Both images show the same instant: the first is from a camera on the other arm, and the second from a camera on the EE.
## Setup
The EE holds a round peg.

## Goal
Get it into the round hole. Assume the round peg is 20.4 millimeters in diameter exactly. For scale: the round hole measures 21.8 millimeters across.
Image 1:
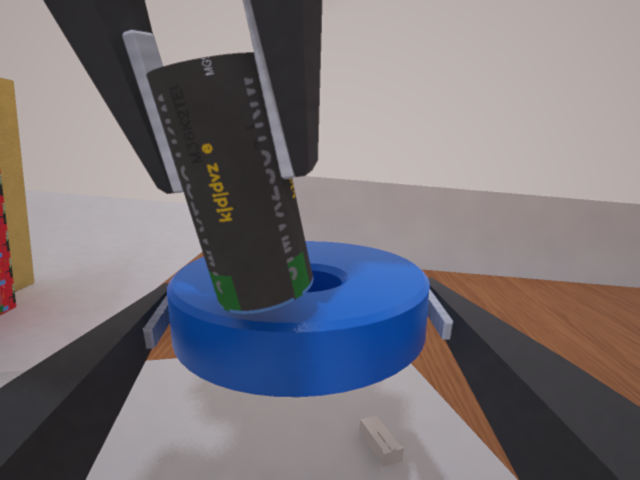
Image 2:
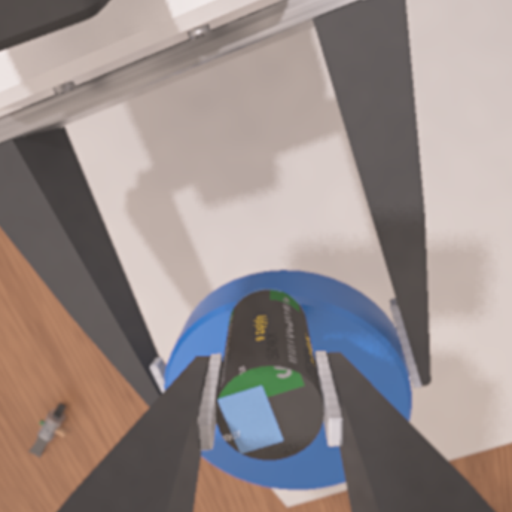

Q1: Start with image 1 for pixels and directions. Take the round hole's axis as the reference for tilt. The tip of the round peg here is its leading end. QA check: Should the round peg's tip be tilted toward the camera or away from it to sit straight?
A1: The tip should be tilted 6.2° toward the camera.
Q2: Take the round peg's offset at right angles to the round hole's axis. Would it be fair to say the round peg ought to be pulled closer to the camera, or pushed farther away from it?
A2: pushed
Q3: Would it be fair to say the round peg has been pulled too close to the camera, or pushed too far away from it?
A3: pulled
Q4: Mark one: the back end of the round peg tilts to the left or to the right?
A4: left
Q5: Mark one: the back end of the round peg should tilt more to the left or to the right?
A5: right
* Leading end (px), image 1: (266, 286)
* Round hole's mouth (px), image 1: (303, 276)
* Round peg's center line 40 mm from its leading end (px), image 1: (213, 86)
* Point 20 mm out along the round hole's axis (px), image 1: (302, 205)
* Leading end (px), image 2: (267, 325)
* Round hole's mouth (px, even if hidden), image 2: (275, 390)
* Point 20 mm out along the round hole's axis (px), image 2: (266, 438)
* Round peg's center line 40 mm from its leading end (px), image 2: (269, 405)
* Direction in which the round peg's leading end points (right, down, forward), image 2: [-0.03, -0.35, 0.94]
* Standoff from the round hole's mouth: 0.0064 m
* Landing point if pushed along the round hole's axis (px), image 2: (270, 313)
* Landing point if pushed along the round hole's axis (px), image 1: (267, 314)
